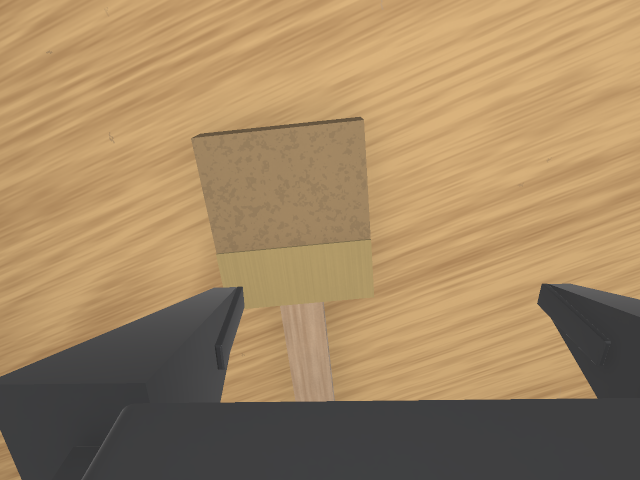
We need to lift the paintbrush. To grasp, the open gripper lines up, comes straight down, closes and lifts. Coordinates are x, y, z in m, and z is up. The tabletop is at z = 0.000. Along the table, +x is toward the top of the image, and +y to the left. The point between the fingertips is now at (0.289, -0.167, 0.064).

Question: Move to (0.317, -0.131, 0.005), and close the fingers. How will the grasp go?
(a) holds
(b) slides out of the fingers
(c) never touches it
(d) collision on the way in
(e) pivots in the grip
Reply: a

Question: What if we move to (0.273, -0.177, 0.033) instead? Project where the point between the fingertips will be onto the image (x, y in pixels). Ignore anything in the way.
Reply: (401, 288)

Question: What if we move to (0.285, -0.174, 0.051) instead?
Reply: (406, 283)
